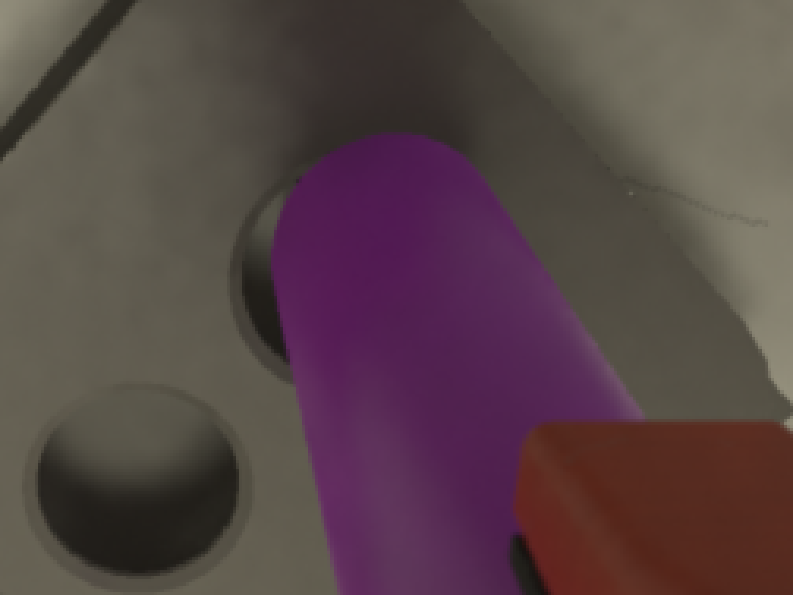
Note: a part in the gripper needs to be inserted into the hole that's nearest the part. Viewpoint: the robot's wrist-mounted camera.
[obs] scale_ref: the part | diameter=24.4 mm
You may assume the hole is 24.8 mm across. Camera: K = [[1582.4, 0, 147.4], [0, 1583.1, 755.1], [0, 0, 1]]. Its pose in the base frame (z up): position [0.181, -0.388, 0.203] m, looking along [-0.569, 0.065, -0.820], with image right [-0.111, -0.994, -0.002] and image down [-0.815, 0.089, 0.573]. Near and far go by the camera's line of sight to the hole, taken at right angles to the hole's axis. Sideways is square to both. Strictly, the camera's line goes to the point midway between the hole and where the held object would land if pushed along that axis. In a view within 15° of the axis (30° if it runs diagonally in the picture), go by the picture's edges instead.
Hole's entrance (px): (353, 278)

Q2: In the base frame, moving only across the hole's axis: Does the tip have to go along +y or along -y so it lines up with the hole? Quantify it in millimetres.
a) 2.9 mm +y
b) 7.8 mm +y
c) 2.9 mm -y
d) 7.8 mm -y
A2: a
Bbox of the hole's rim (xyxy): [243, 164, 465, 384]
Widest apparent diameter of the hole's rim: 230 px
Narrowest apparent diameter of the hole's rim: 213 px

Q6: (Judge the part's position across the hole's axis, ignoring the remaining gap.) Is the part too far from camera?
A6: No
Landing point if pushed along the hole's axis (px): (378, 234)
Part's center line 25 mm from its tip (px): (416, 327)
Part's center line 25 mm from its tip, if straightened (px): (415, 331)
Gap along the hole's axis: 5.0 mm

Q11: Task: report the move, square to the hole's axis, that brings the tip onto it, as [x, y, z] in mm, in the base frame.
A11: [-4.6, 2.9, 0.0]

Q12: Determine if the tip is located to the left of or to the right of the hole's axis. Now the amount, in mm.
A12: 4.1 mm right

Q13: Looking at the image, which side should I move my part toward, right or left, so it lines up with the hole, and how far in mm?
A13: Left, 4.1 mm

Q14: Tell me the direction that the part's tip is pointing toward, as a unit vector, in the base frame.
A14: [-0.01, 0.00, -1.00]

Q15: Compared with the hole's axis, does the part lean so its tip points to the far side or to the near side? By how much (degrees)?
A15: 0.6° to the far side

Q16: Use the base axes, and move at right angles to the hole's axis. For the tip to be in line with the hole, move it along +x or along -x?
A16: -x
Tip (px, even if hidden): (383, 248)
